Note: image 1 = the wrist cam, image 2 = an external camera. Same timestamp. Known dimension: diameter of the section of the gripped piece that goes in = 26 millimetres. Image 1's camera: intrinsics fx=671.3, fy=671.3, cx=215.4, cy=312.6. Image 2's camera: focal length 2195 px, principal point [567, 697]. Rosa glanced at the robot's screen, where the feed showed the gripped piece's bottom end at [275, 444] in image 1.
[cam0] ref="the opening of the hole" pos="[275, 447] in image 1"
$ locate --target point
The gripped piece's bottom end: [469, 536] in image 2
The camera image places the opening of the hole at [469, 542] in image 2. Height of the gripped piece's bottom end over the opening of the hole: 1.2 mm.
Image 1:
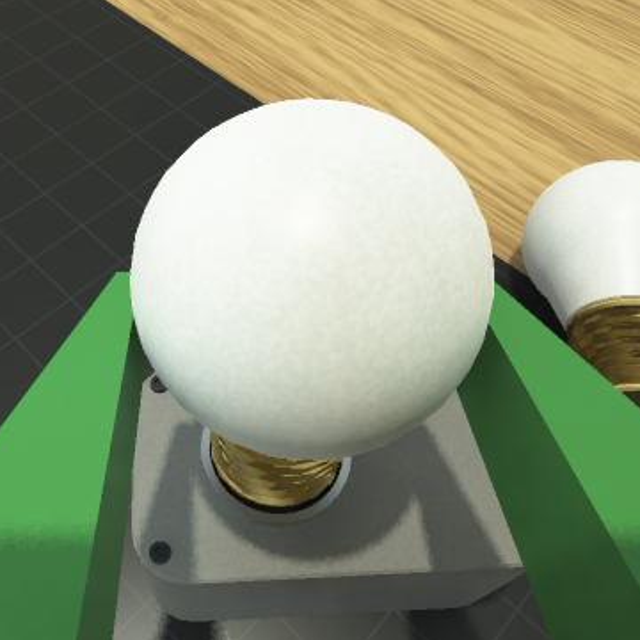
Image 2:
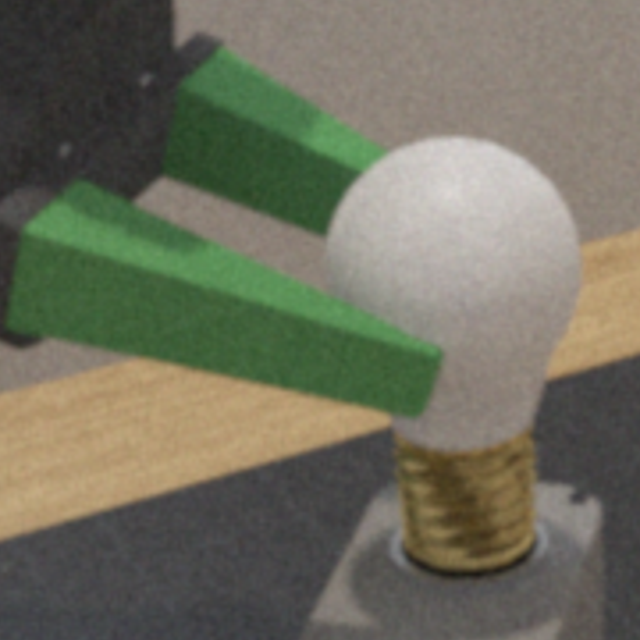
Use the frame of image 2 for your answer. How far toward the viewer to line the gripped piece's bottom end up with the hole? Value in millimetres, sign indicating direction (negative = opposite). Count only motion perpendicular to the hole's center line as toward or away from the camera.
0.1
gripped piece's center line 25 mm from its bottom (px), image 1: [286, 386]
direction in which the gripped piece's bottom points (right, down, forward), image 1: [0.00, 0.55, 0.84]
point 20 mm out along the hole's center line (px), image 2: [463, 449]
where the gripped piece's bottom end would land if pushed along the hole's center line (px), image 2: [469, 542]
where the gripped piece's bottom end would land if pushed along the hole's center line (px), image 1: [275, 447]
